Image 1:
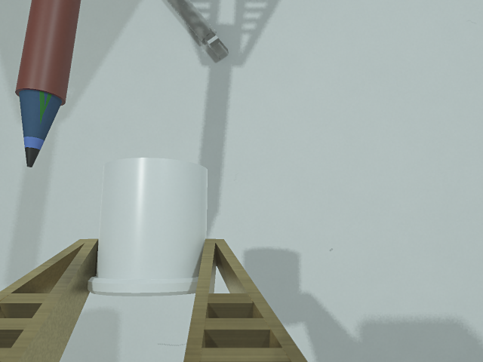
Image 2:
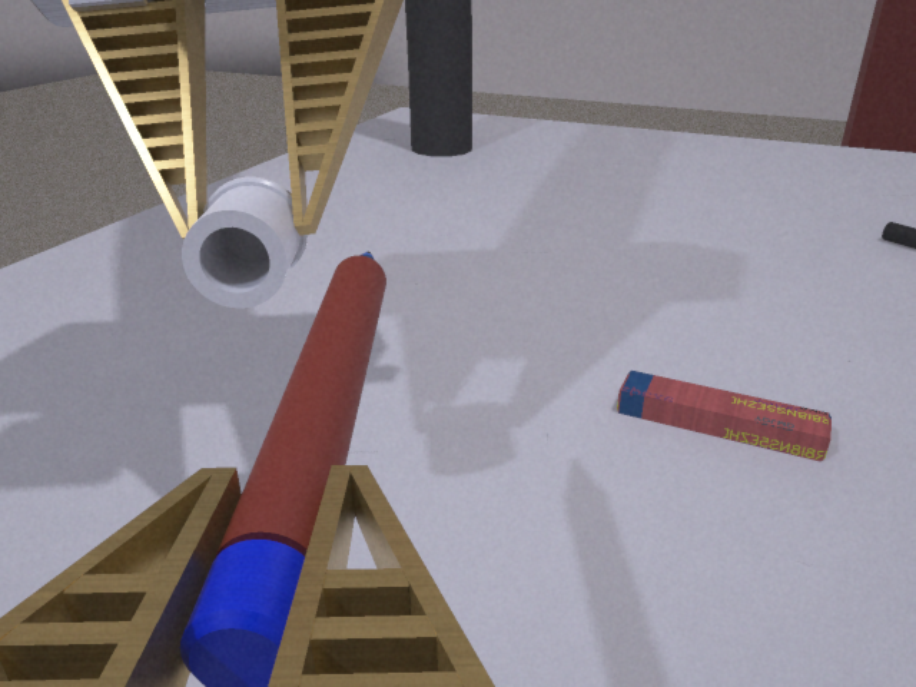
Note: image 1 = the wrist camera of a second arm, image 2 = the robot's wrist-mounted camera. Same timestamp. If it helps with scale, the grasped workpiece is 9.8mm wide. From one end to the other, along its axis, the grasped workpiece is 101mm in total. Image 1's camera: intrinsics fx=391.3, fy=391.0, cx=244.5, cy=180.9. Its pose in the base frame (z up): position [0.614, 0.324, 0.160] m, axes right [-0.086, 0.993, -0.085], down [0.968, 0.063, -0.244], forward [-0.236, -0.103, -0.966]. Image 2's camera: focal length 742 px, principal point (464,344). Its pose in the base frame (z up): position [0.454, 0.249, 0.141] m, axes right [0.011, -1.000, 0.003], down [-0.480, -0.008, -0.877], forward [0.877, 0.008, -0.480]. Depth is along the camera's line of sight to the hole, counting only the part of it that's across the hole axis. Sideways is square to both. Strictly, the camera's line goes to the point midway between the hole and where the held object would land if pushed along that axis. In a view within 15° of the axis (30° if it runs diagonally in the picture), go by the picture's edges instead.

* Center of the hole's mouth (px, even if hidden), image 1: (157,169)
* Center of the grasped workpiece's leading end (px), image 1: (29,166)
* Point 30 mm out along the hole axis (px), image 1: (162,36)
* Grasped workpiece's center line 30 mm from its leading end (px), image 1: (51,36)
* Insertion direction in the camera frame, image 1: [0.00, 0.98, -0.18]
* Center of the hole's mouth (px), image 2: (234,260)
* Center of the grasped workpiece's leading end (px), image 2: (368,253)
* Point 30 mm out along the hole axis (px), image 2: (196,318)
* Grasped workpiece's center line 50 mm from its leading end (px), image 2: (332,367)
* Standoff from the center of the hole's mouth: 1 mm
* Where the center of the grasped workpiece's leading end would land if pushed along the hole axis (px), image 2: (368,252)
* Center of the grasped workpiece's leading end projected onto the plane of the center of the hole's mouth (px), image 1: (29,170)
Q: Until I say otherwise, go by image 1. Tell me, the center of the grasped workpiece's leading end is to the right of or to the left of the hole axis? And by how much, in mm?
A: Left, 25 mm
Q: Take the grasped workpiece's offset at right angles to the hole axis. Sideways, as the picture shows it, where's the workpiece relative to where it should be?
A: Too far left
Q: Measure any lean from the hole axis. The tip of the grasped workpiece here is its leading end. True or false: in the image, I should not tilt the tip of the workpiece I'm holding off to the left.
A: True
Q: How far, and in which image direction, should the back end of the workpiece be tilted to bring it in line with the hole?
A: 3° to the left
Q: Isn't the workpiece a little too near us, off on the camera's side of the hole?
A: No
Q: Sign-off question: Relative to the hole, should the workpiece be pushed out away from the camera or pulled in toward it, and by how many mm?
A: In toward the camera, 11 mm
